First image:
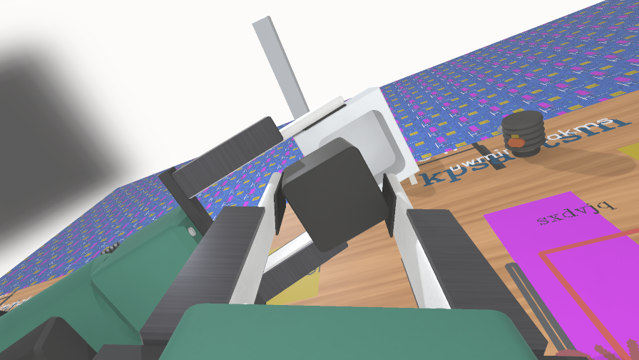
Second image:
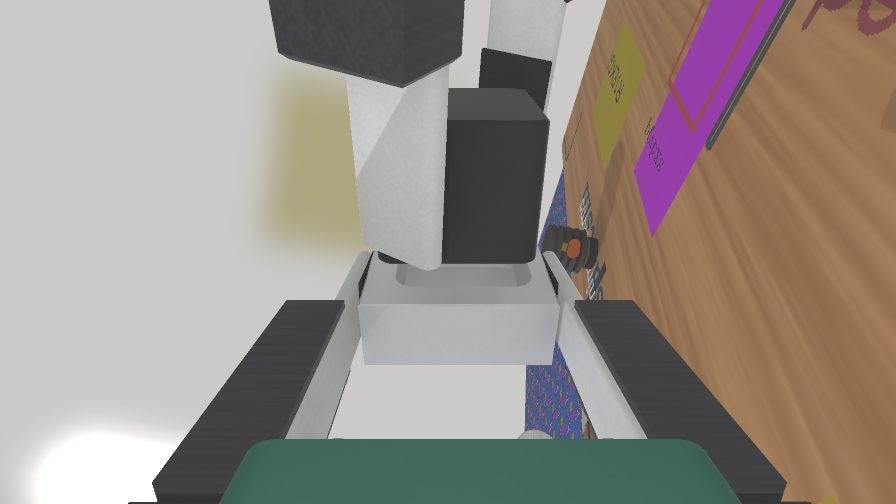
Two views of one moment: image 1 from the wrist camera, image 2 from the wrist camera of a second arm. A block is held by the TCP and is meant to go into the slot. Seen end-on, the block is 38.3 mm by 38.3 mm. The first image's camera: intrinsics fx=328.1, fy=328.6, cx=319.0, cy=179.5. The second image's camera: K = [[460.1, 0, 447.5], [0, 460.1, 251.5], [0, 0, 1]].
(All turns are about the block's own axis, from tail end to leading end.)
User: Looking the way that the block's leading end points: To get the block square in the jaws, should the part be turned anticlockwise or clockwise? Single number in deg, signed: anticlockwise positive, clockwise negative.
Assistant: -30
